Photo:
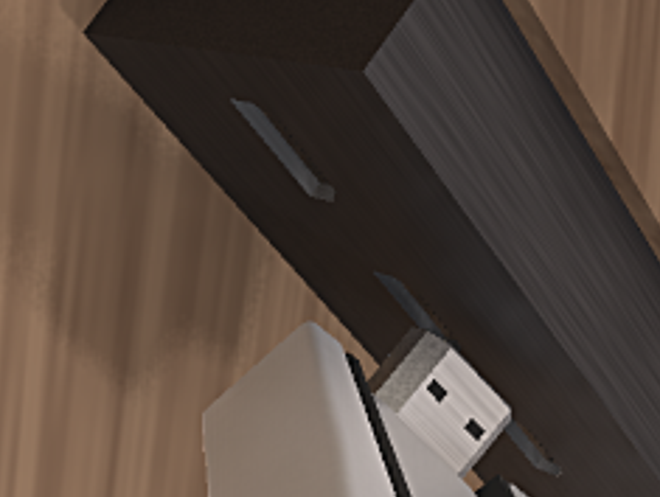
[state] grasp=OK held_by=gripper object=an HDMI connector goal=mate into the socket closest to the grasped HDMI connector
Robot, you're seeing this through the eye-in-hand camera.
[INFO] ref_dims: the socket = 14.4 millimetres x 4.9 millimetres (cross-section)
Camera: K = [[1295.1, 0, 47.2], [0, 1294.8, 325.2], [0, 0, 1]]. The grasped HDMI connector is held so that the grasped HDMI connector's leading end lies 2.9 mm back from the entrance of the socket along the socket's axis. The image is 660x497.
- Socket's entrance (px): (422, 316)
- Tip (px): (469, 373)
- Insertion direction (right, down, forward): [0.59, -0.80, 0.13]
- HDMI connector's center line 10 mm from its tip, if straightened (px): (414, 454)
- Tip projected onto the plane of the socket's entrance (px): (485, 349)
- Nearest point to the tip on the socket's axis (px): (407, 338)
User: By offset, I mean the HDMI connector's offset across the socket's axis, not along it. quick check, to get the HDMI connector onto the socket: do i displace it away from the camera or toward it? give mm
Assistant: away from the camera, 1.5 mm
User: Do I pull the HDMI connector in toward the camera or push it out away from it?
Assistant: Push it out away from the camera, 1.5 mm.
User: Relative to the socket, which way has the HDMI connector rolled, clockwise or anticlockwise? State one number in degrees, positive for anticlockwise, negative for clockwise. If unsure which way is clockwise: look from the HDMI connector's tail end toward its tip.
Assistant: +16.1
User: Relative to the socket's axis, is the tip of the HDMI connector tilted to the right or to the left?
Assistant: Right
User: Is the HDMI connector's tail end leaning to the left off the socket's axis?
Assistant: Yes
